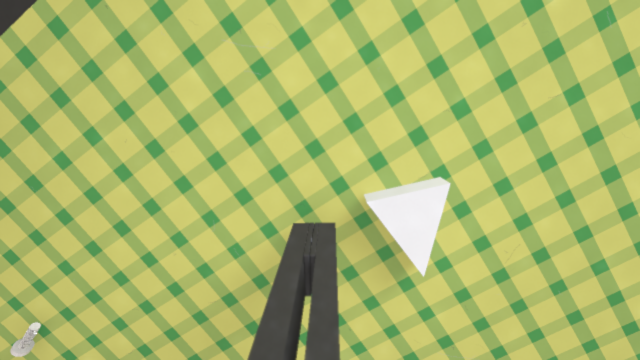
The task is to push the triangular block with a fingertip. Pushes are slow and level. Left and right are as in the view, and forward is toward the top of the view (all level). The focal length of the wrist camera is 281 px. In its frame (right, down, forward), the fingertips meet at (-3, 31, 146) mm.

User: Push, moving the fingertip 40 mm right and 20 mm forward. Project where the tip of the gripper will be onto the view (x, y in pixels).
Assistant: (395, 203)

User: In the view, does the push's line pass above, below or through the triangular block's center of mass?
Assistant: Above it

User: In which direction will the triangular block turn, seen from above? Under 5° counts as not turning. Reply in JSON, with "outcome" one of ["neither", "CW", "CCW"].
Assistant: {"outcome": "CW"}
